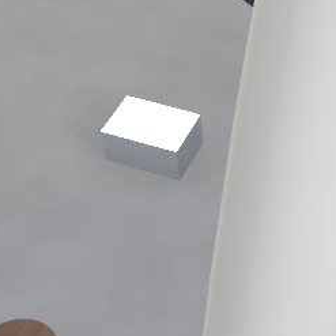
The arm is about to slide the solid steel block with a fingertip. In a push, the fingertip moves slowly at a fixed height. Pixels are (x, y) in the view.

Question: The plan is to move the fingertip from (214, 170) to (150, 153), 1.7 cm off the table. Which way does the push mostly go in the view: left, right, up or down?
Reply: left

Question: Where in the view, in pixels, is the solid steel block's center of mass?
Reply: (153, 137)

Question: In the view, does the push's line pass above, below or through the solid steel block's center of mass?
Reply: Below it

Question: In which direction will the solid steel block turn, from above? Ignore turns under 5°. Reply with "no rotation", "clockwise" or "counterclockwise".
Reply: clockwise
